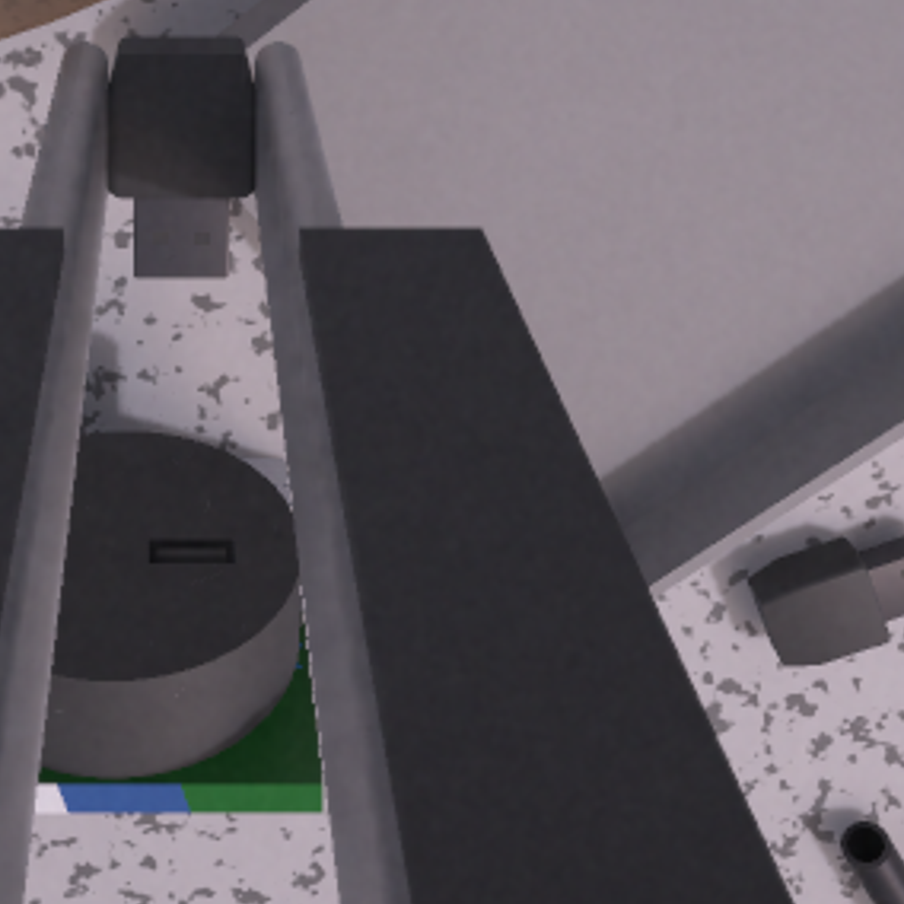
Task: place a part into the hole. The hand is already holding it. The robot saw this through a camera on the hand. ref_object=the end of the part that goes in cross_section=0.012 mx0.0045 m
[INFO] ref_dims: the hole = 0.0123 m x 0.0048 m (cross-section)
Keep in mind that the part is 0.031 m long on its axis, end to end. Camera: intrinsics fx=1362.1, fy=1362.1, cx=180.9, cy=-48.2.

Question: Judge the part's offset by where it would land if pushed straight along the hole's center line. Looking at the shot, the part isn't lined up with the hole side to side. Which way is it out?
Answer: Left
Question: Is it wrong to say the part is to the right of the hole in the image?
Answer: Yes
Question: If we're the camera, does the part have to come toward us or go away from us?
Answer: away from us
